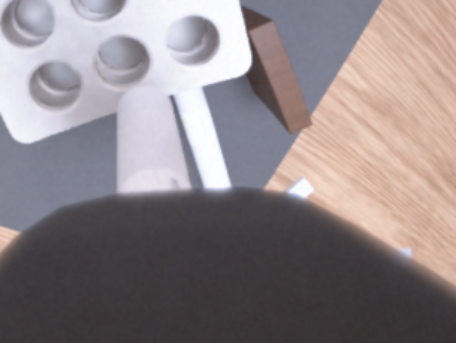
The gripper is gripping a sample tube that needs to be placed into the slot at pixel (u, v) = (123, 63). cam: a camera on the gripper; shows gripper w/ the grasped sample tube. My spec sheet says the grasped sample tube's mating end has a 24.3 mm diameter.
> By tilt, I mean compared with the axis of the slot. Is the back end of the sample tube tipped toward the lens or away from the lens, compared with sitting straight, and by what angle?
Away from the lens, 6.9°

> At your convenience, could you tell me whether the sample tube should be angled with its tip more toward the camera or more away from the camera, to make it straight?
Away

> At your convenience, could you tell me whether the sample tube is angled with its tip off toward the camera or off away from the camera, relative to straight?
Toward

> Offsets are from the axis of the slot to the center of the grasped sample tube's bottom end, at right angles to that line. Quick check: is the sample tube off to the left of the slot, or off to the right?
It's off to the right.

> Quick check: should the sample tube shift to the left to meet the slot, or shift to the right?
It should shift to the left.

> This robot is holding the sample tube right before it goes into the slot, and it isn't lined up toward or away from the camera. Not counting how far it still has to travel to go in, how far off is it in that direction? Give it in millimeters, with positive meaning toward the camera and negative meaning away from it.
-18.0 mm
